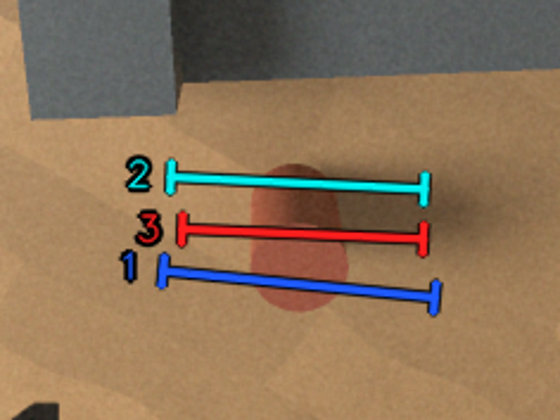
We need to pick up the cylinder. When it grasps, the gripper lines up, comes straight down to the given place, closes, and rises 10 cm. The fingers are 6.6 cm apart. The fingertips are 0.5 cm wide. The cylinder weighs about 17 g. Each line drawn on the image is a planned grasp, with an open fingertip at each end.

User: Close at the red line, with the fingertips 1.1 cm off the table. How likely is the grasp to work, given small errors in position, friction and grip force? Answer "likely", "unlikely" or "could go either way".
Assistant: likely
